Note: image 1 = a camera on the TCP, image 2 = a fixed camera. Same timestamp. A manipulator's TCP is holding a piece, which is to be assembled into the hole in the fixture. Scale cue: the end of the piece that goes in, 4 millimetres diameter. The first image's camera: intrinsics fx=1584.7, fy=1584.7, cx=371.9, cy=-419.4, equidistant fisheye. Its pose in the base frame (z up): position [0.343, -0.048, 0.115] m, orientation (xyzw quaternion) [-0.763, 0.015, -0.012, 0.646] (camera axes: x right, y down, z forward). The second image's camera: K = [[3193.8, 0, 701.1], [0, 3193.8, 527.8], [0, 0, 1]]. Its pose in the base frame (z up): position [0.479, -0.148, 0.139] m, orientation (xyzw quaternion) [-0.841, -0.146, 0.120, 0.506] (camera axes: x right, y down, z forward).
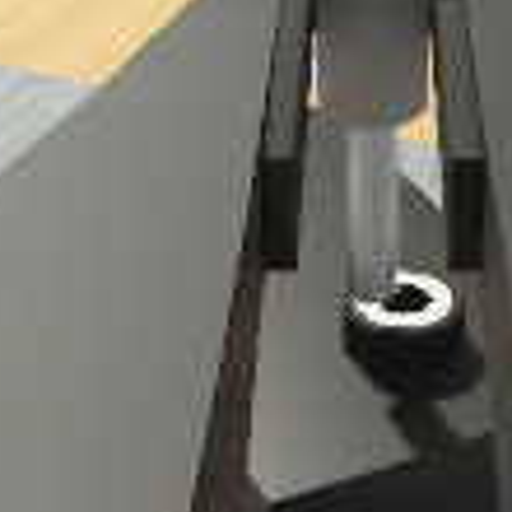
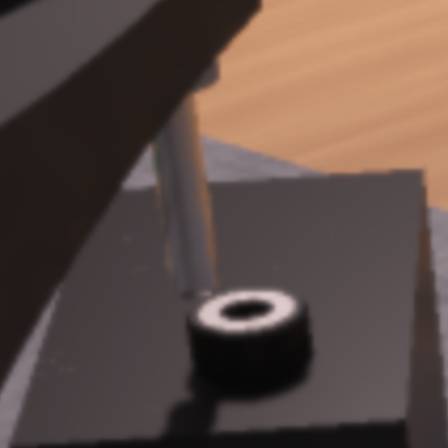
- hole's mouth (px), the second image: (246, 310)
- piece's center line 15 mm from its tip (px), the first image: (372, 136)
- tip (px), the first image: (372, 295)
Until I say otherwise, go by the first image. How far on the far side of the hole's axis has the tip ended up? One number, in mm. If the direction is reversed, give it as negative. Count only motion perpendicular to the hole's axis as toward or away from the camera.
-3.0
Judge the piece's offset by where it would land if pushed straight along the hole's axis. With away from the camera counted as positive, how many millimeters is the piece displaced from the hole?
-3.0 mm
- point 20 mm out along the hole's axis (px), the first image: (406, 90)
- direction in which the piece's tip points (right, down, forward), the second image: [0.06, 0.89, 0.46]
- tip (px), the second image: (196, 291)
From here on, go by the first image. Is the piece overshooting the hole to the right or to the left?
left
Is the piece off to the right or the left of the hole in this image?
The left
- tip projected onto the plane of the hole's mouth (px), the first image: (372, 321)
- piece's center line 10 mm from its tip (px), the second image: (180, 176)
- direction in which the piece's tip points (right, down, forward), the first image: [0.00, 0.99, 0.17]
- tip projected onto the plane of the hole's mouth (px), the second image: (200, 320)
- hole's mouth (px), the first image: (404, 299)
